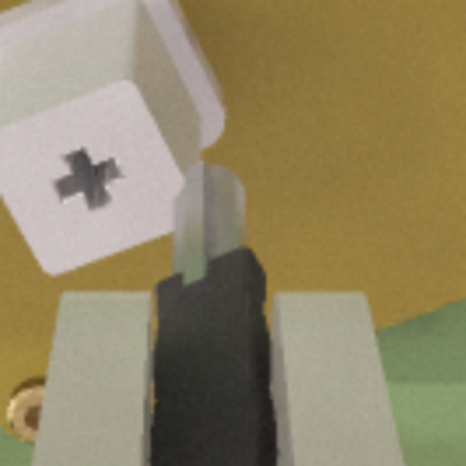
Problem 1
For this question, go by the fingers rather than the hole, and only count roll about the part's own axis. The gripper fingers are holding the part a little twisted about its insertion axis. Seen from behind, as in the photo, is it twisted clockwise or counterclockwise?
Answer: Counterclockwise

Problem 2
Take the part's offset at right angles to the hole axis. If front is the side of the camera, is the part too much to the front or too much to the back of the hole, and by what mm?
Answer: Too much to the front, 4.5 mm.

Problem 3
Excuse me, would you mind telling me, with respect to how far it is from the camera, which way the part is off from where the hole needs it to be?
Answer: Too near the camera

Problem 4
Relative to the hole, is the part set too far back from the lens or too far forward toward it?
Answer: Too far forward toward the lens, 4.5 mm.

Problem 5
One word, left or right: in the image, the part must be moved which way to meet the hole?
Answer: left

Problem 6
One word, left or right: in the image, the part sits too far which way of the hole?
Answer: right

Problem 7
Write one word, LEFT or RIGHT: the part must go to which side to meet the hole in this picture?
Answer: LEFT
